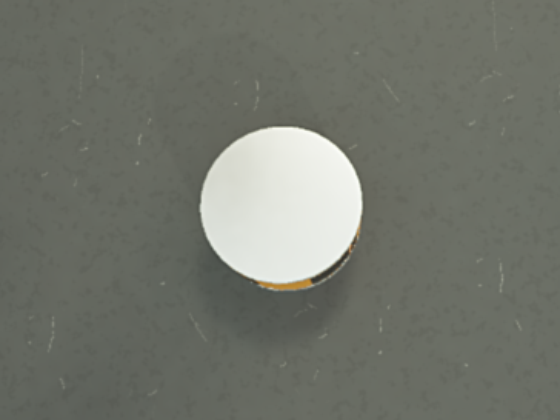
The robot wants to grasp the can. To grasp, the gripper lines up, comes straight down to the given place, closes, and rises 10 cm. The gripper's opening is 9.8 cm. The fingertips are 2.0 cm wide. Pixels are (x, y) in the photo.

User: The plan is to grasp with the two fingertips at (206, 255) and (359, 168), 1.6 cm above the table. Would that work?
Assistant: Yes
